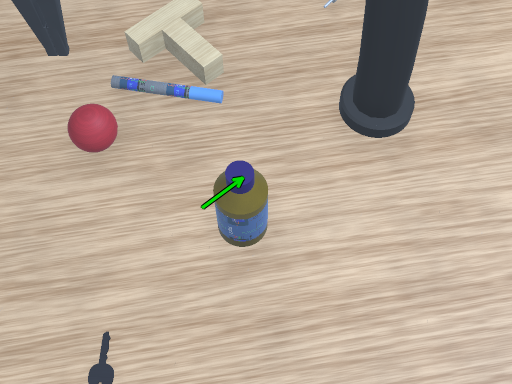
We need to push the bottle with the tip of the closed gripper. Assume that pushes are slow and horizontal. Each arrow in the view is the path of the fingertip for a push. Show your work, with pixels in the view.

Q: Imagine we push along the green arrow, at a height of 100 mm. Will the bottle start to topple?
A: Center of mass: [241, 204]
Path: [203, 207] to [242, 178]
The push is 100 mm up, and the edge of the base is 28 mm past the center of mass.
Tipping takes table friction over about 0.3, and most tables have more.
Answer: Yes
